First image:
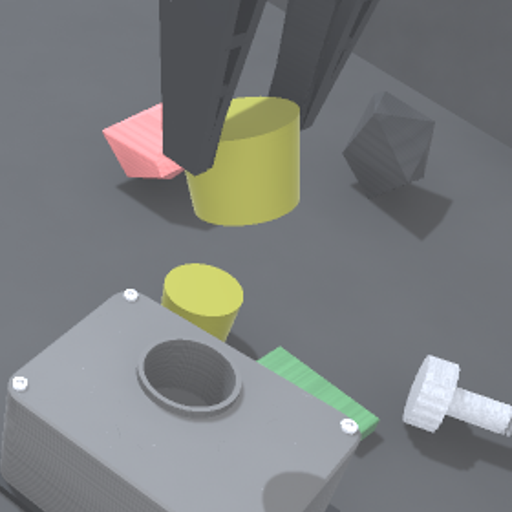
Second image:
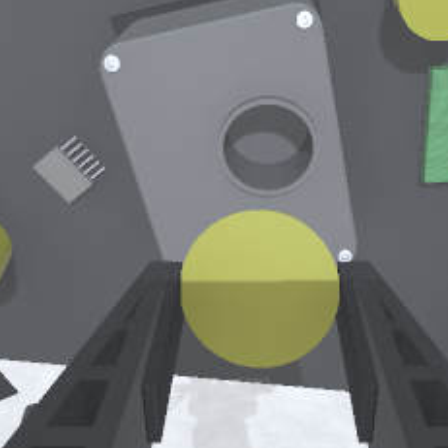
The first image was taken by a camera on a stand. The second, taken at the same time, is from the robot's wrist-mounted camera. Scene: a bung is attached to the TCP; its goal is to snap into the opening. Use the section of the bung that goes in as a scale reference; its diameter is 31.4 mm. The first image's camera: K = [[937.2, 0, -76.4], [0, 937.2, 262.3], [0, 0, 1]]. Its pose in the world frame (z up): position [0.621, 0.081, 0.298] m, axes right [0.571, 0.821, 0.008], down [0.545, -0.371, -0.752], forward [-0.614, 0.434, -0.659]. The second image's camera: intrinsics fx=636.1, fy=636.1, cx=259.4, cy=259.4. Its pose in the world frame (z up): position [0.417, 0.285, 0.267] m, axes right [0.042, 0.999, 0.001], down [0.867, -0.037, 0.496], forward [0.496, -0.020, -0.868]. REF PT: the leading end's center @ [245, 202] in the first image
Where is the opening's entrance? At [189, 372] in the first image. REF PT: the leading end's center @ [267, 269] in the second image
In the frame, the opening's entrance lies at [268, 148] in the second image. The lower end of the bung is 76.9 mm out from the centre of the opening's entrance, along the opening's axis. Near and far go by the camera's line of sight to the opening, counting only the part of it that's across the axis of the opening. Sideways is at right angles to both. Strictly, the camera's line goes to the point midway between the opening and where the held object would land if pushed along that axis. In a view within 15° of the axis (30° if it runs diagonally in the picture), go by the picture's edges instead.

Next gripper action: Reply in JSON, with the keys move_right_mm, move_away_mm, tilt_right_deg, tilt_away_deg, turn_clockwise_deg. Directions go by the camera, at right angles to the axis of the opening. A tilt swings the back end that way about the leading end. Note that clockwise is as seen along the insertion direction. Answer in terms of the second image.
{"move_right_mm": 1.2, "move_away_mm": -3.2, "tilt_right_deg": 4, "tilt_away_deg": 21, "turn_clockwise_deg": 0}
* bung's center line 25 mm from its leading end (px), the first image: [236, 122]
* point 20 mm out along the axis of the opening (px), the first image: [201, 331]
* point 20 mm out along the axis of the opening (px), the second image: [268, 170]
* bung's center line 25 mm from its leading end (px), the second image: [259, 289]
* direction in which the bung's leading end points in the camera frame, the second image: [0.08, -0.15, 0.99]
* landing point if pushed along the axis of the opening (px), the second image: [264, 157]
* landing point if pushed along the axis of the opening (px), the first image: [193, 379]
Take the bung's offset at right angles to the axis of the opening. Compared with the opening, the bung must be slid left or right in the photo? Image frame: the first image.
Left
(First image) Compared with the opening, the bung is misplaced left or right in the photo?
Right
